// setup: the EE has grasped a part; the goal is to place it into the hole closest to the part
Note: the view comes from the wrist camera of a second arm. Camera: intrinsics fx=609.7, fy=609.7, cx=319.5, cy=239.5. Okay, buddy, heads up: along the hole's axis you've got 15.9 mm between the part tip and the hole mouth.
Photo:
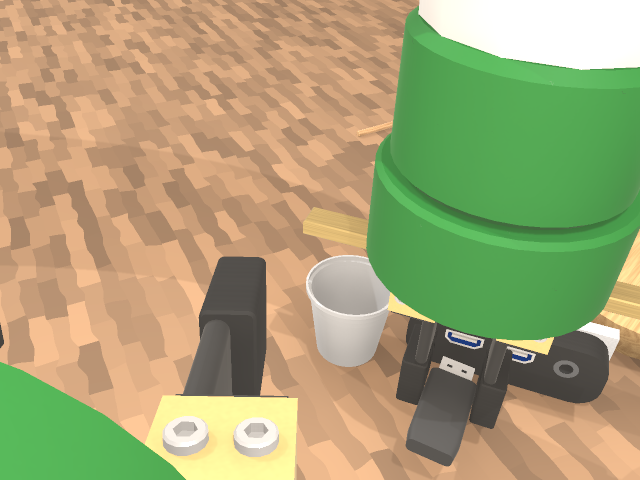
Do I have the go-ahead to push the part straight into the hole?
No. Tilt the part's tail end 3° to the right, pivoting on its tip. Roll it 4° anticlockwise, as seen from its tail end. Then push it straight in.
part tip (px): [457, 365]
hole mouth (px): [463, 340]
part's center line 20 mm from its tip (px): [446, 399]
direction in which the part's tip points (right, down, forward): [0.40, -0.53, 0.75]
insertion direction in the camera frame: [0.35, -0.55, 0.76]
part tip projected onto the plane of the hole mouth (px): [464, 340]
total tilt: 3°
